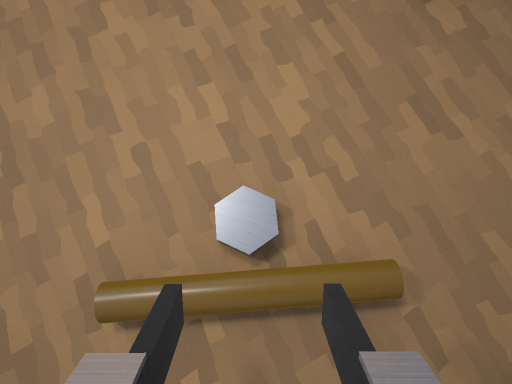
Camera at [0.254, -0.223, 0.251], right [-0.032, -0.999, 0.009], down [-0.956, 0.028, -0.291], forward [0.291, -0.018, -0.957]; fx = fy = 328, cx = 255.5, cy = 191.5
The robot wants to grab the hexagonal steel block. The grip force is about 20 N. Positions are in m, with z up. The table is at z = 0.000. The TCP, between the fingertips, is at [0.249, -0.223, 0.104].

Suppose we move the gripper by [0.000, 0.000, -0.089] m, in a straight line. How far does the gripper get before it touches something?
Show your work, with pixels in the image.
Path of the gripper's tip: [252, 303] to [252, 298]
Height above the table: 0.104 m to 0.015 m
After 0.077 m, a finger hits the rod at [197, 305].
Answer: About 0.077 m

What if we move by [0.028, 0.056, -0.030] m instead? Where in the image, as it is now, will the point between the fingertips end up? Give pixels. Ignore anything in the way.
[146, 249]

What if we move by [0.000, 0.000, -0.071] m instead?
[252, 299]
